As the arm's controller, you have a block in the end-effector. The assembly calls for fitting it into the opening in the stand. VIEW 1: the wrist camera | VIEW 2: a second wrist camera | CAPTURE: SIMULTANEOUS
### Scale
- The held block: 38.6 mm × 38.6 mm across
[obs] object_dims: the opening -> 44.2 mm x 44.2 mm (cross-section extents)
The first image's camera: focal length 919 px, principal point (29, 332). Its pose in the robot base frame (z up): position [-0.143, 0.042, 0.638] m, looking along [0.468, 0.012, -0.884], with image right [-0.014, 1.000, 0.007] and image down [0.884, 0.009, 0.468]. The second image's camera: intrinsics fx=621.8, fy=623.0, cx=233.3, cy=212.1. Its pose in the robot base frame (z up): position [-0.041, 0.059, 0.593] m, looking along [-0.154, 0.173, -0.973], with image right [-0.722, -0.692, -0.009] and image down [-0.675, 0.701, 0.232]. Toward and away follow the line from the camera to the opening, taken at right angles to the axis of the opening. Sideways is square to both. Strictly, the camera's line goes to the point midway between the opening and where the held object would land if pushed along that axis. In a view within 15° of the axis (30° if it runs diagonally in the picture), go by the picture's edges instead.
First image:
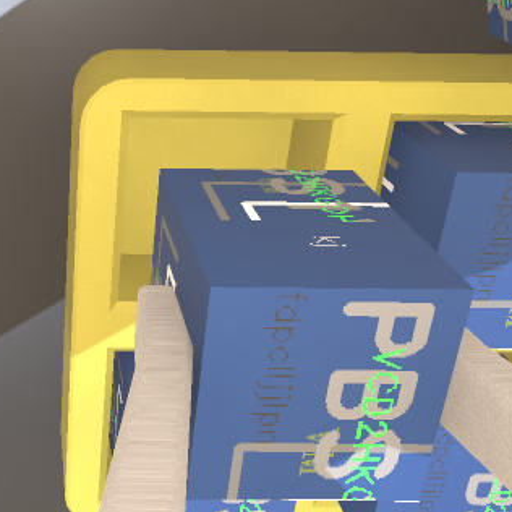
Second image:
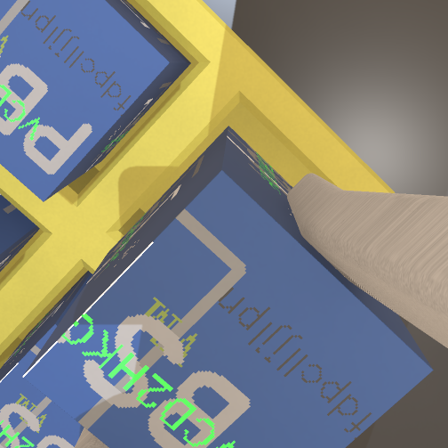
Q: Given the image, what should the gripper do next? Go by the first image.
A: Shift the block 2.4 mm to the near side. Then slide it straight in.
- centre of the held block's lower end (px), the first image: (244, 258)
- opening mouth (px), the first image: (222, 218)
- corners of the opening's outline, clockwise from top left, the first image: (130, 119), (336, 122), (304, 307), (118, 305)
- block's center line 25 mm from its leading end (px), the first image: (273, 312)
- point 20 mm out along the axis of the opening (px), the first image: (240, 252)
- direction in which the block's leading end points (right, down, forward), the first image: [-0.01, -0.47, 0.88]
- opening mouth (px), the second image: (242, 230)
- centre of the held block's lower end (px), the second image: (231, 250)
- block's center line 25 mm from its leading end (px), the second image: (230, 290)
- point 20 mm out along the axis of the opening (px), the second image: (242, 254)
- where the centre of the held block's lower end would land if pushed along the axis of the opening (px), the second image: (232, 228)
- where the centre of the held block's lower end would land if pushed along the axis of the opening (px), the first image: (227, 226)
